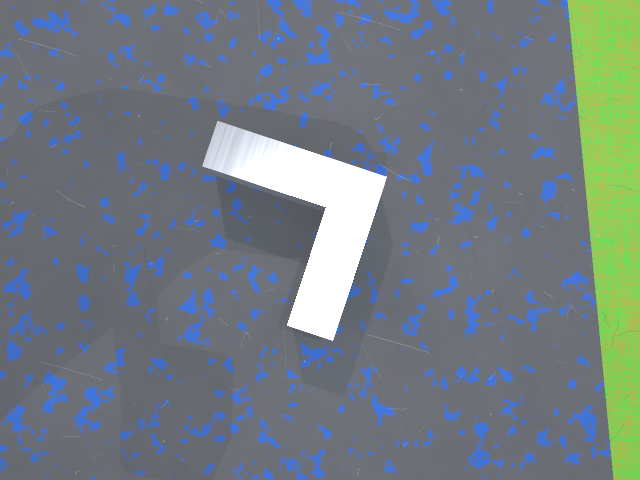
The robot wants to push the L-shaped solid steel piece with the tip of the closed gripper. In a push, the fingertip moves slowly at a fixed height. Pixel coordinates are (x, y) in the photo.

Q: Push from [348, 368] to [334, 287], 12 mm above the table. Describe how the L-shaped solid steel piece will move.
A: It slides, and turns clockwise by about 15° (seen from above).
